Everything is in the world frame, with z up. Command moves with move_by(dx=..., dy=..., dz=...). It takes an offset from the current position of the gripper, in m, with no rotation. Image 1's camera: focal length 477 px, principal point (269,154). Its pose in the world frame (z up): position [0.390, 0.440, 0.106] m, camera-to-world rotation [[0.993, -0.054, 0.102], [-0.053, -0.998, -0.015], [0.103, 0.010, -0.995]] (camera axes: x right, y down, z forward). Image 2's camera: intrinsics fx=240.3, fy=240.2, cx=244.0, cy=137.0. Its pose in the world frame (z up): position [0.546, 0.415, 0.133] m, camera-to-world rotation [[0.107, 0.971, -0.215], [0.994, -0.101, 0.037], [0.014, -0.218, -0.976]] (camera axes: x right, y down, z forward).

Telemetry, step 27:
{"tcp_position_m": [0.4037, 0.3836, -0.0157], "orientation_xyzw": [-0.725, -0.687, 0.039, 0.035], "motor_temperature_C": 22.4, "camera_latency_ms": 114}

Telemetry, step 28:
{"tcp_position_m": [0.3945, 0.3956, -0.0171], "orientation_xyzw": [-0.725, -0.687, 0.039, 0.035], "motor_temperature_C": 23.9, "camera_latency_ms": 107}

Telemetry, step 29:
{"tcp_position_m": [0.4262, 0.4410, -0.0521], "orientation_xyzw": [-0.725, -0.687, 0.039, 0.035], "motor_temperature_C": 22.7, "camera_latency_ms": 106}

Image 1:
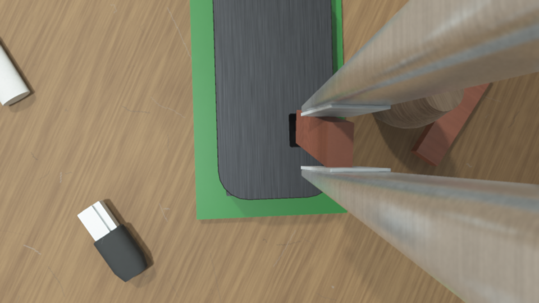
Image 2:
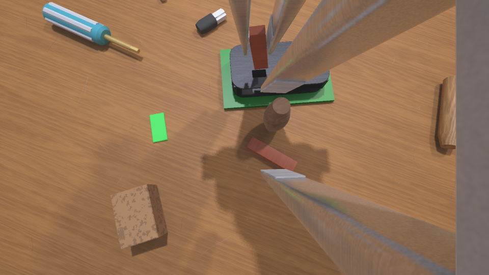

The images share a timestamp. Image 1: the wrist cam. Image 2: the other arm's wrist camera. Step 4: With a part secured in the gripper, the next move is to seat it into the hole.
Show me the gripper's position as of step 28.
[0.3945, 0.3956, -0.0171]
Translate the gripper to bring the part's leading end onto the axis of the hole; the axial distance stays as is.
move_by(dx=0.0001, dy=-0.0007, dz=0.0000)
